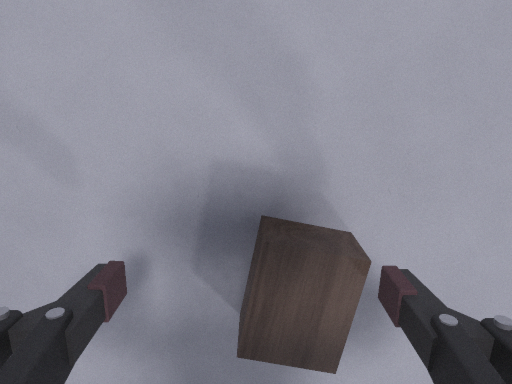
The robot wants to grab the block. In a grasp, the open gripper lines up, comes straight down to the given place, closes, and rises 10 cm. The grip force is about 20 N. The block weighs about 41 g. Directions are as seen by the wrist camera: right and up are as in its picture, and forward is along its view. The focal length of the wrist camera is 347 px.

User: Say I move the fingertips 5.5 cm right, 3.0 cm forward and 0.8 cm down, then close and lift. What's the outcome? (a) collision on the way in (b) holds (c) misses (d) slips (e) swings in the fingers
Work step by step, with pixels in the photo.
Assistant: Open fingertips: (270, 278) and (475, 281)
Their height above the table: 0.9 cm
Way in: a finger hits the block at (259, 317).
Answer: a
